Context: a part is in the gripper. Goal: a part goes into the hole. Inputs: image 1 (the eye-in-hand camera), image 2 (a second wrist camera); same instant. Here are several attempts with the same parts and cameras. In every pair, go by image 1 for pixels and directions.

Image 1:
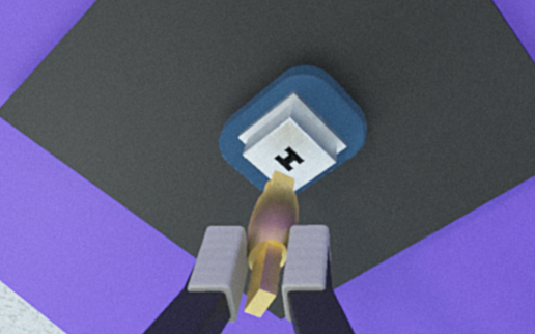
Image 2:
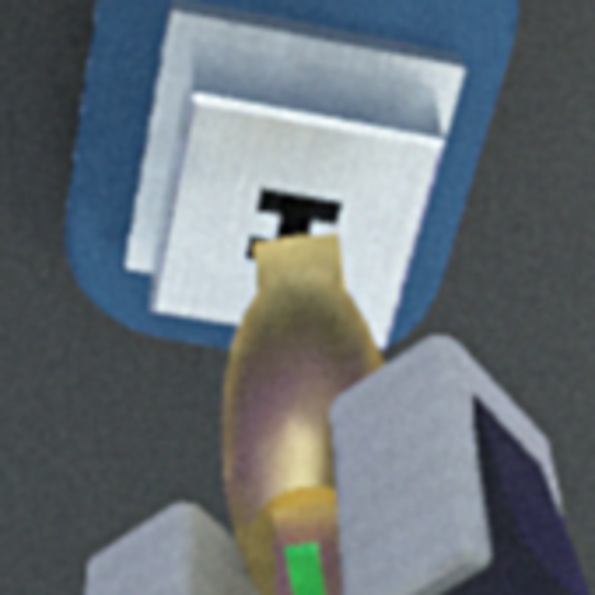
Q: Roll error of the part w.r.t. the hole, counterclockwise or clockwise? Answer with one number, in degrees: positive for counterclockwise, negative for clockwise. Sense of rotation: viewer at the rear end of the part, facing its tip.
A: 20
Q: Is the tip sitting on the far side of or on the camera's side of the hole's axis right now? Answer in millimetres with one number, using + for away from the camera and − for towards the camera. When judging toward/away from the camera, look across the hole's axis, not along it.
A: 1.7
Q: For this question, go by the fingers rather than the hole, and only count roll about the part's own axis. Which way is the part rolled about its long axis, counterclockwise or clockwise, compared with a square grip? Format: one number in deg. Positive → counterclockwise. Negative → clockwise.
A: -31
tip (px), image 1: (280, 181)
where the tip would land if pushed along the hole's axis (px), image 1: (284, 163)

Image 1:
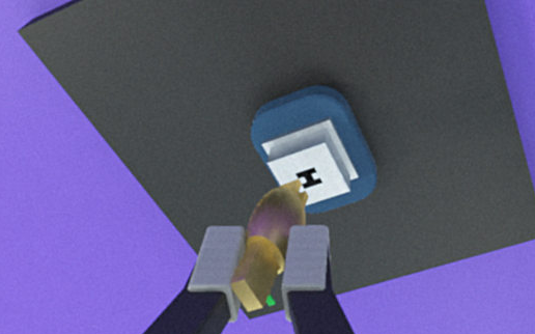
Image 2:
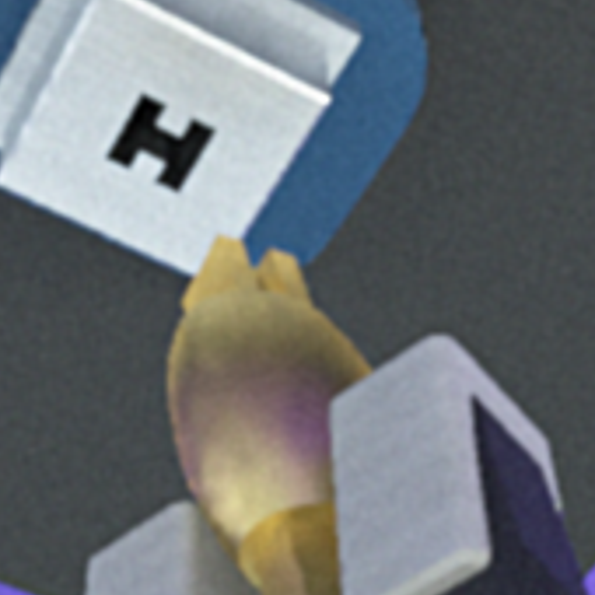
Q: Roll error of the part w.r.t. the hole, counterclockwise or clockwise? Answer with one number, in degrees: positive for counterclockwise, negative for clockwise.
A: 3
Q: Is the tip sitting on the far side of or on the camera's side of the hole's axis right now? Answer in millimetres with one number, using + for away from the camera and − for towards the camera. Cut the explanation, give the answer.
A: -5.5
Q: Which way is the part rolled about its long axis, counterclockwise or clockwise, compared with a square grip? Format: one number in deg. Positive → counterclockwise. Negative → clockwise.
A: 24
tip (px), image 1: (294, 190)
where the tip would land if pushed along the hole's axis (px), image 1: (298, 162)

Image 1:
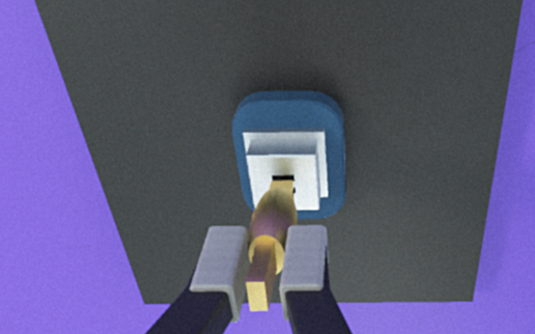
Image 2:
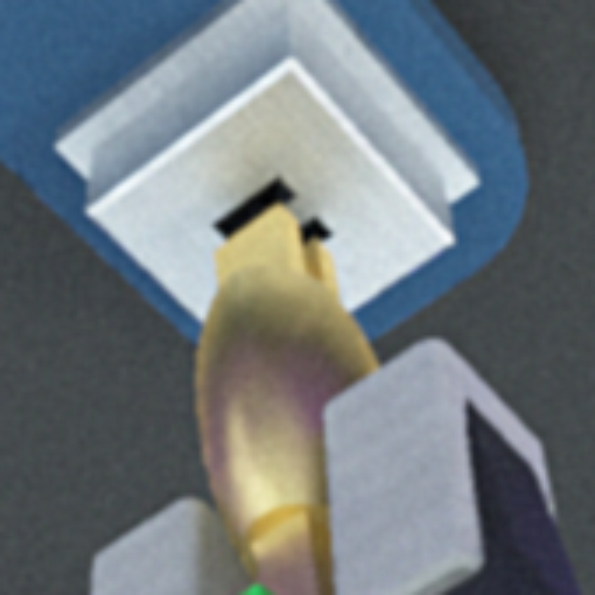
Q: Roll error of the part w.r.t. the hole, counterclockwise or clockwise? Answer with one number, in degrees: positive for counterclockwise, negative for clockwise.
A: 0
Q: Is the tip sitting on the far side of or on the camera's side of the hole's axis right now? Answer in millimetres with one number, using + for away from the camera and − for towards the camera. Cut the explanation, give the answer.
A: -0.1
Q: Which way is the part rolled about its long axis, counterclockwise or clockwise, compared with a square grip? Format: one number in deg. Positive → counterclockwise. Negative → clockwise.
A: 0
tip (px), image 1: (283, 189)
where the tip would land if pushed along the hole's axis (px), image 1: (284, 184)

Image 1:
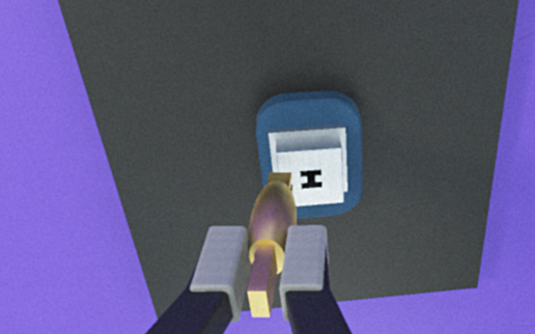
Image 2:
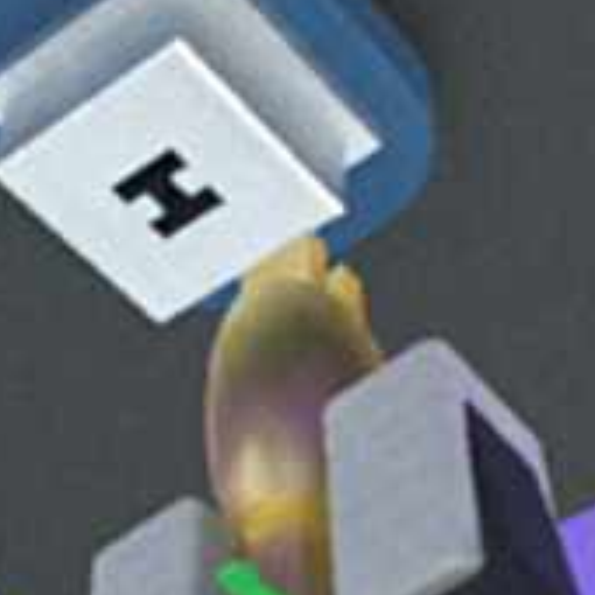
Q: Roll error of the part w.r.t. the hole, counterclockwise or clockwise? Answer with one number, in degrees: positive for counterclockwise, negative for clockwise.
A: 0
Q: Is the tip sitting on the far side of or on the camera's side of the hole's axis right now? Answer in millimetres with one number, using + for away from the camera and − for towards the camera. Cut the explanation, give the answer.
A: -6.2
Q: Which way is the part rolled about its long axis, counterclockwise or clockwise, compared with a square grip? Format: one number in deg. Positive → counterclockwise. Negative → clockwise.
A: 0
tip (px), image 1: (281, 180)
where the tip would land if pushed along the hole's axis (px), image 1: (281, 163)

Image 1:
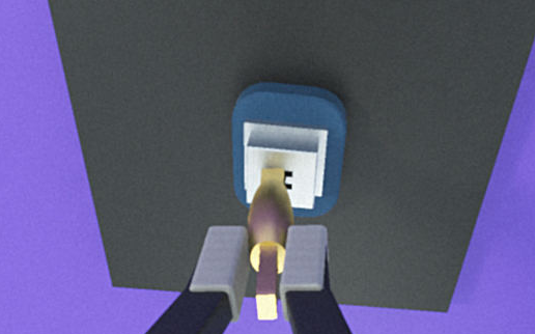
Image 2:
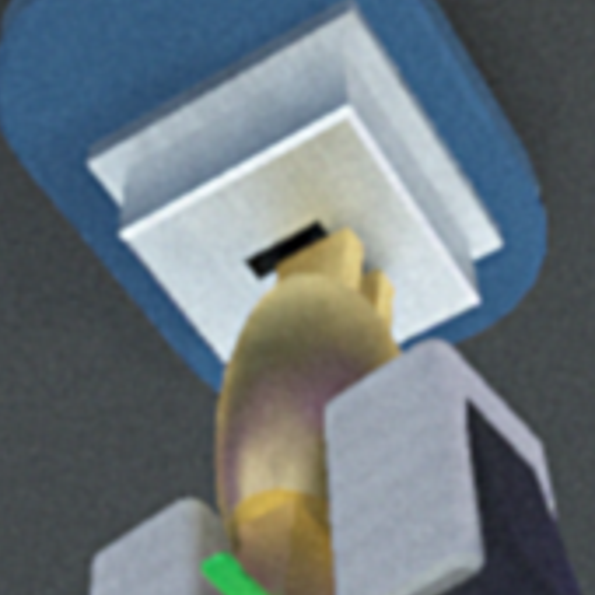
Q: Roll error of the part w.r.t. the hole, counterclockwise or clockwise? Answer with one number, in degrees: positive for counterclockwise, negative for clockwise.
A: 4
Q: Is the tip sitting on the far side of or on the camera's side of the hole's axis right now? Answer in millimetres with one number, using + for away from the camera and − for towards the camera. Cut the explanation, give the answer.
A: -0.9
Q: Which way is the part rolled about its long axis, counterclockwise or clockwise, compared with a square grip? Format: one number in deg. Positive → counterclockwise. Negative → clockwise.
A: -4
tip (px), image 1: (273, 176)
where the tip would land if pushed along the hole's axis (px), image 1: (273, 175)
